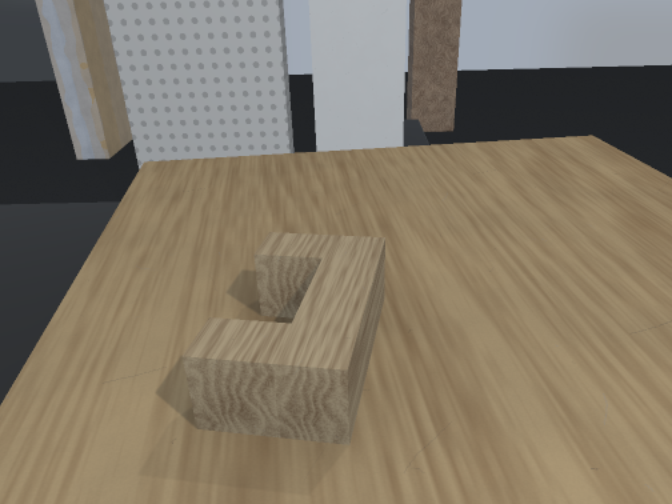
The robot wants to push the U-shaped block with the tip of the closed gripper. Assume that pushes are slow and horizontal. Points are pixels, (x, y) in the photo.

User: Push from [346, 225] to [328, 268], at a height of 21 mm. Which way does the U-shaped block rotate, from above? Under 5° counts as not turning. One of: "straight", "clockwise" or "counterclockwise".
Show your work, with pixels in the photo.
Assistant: In the photo, it goes mostly down.
The center of mass is at [315, 322]. Projected to the push's height, it's at [313, 304].
The push's line passes through the center of mass.
Pushing down, through the center of mass, slides it with almost no turn.
Answer: straight
